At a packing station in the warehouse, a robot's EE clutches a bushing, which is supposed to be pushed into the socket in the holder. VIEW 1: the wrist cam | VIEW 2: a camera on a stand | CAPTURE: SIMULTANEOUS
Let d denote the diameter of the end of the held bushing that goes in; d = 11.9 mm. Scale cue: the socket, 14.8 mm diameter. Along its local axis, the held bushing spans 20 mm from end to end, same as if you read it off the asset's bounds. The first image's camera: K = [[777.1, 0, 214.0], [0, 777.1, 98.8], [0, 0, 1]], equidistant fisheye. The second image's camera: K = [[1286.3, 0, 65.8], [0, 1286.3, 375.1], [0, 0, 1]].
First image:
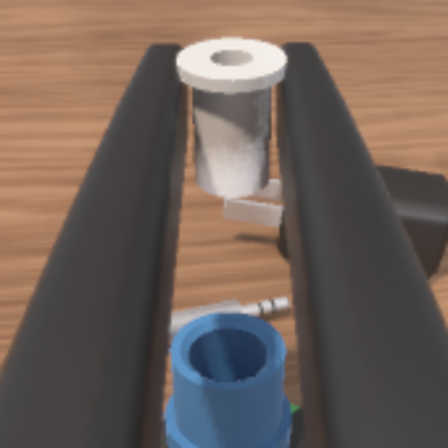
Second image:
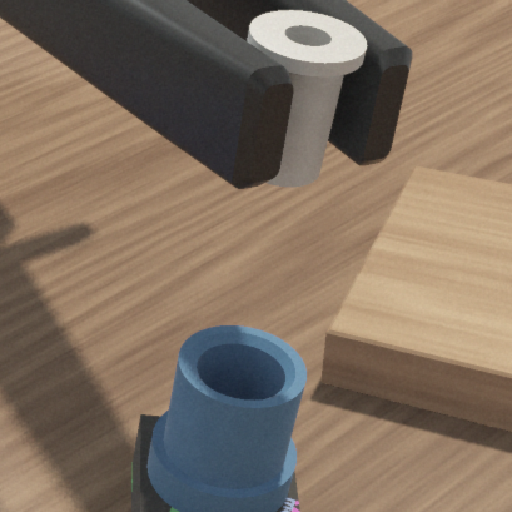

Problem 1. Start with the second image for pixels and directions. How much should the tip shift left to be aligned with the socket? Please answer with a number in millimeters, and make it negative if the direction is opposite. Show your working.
Tip at [279, 165], socket at [242, 365]
Gap along the axis ≈ 37.6 mm
Pushed straight in, it lands at [235, 364]
Its miss has a component of 6.8 px left
Scale that way ≈ 6.13 px/mm
Offset = 6.8 / 6.13 = 1.1 mm
Final answer: -1.1
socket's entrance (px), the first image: [227, 348]
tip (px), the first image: [232, 177]
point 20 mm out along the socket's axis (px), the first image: [227, 263]
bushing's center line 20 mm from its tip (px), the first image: [231, 59]
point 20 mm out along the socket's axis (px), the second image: [264, 265]
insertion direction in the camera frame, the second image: [-0.08, 0.76, 0.64]
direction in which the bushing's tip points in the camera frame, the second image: [-0.09, 0.76, 0.64]
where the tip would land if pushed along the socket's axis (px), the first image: [233, 351]
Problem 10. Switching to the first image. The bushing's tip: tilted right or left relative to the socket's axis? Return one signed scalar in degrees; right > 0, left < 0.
0
